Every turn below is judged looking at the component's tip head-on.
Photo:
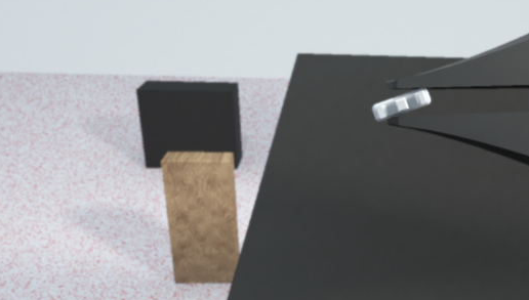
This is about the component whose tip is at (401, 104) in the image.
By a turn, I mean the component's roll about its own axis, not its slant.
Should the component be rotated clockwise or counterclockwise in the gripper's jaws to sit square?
clockwise
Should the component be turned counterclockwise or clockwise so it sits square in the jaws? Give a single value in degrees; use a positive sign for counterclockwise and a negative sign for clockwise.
-17
